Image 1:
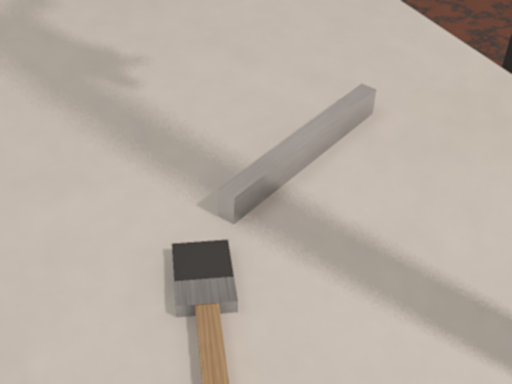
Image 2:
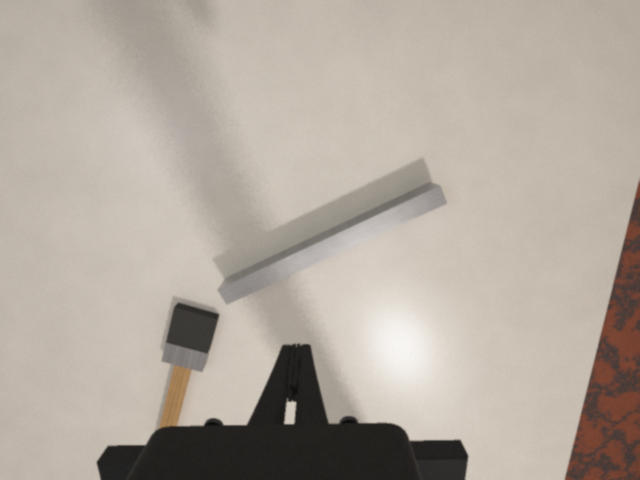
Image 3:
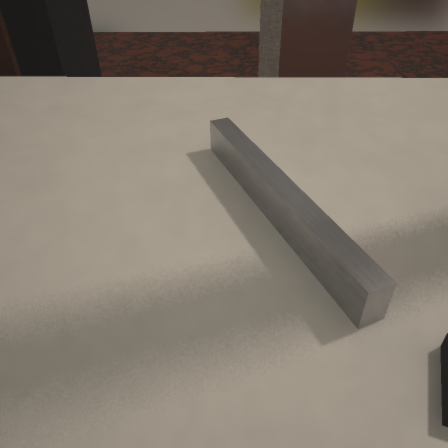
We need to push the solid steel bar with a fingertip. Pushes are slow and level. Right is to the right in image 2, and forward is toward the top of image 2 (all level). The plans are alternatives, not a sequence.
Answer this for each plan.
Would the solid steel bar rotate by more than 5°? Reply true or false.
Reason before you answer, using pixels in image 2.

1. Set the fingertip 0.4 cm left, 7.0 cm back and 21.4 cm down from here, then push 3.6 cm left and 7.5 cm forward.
Center of mass: (327, 243)
Path: (305, 291) to (269, 224)
Looking along the push, its line passes 4.6 cm left of the center of mass.
Pushing on the left turns it clockwise.
Answer: true

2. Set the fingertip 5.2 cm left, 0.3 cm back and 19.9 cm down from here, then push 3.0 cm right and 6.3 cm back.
Center of mass: (327, 243)
Path: (256, 235) to (288, 293)
Looking along the push, its line passes 6.0 cm right of the center of mass.
Pushing on the right turns it counterclockwise.
Answer: true
